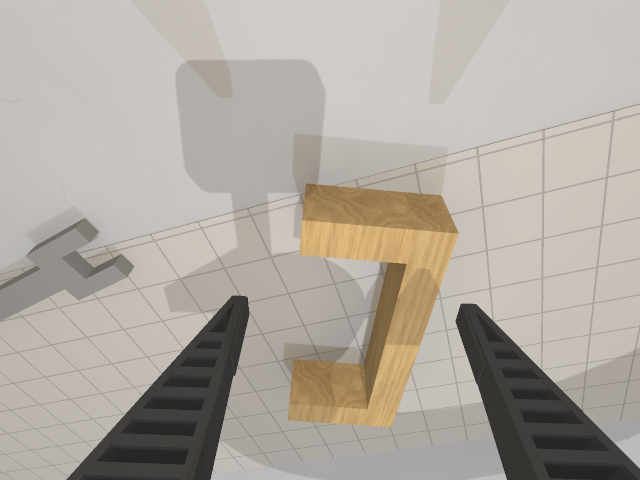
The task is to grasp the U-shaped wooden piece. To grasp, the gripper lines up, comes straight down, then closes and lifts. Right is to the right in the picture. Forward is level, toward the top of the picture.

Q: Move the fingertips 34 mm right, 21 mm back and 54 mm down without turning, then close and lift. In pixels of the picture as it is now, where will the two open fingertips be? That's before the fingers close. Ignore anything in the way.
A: (348, 255) and (493, 259)

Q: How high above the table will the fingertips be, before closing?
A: 10 mm

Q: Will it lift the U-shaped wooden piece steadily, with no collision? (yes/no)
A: yes

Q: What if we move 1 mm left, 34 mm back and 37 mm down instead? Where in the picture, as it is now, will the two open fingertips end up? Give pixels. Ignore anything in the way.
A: (269, 300) and (418, 306)

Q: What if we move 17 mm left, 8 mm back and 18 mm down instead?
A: (212, 284) and (393, 290)

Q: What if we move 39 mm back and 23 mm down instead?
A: (267, 332) and (424, 337)
